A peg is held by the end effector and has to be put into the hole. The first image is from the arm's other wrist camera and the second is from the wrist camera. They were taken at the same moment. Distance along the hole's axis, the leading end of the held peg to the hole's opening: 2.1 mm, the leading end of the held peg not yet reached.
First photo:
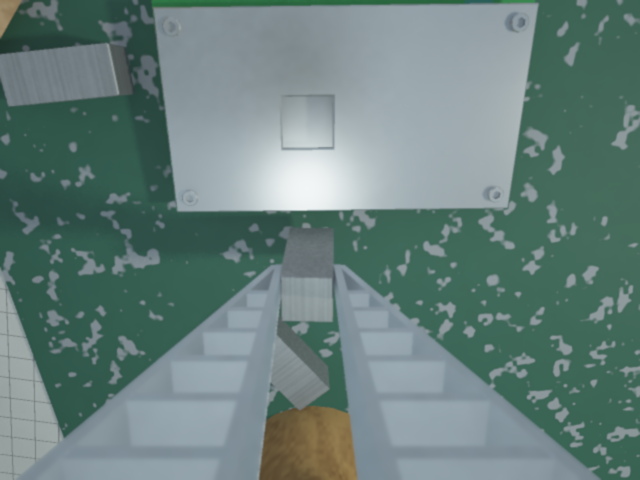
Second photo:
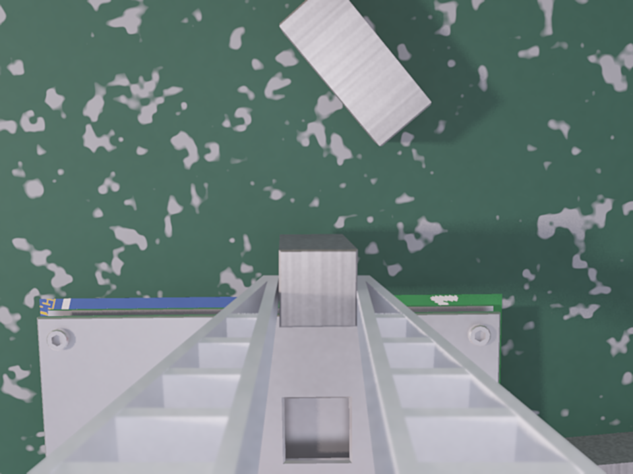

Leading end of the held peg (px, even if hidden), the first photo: (311, 247)
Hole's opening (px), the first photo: (307, 123)
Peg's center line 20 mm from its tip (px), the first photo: (309, 273)
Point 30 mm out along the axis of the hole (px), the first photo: (307, 139)
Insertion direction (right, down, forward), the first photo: [0.00, -0.37, 0.93]
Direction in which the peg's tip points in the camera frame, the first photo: [0.05, -0.41, 0.91]
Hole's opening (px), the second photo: (317, 430)
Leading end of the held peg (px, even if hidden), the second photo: (311, 265)
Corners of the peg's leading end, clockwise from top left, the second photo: (281, 235), (340, 235), (340, 293), (281, 294)
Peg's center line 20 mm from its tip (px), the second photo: (314, 276)
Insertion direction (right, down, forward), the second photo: [0.00, -0.13, 0.99]
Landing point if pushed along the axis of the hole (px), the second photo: (311, 263)
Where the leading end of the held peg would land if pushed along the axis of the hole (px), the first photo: (311, 244)

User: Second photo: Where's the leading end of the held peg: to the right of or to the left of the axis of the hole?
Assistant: Left

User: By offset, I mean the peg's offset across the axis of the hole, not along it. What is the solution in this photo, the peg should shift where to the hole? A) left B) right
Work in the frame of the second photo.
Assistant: B

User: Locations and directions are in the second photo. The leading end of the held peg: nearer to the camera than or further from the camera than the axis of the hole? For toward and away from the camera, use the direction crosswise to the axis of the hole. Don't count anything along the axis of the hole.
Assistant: Nearer

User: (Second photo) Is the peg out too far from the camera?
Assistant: No

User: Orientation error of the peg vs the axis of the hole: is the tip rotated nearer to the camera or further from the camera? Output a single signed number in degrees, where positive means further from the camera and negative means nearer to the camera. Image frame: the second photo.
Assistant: 2

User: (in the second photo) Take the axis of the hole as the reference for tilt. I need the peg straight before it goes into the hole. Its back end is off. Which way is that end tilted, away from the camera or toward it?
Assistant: Toward the camera.

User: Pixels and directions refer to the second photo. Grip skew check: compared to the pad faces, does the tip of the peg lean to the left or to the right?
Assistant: Left

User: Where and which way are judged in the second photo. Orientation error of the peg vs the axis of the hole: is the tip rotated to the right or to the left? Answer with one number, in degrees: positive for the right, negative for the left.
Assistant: -3

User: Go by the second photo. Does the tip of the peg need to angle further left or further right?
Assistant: Further right

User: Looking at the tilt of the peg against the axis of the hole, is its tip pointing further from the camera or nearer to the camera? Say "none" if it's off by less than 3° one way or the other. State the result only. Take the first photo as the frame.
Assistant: none

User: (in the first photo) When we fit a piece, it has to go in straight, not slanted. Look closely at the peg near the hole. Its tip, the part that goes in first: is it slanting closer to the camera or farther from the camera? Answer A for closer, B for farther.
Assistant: A
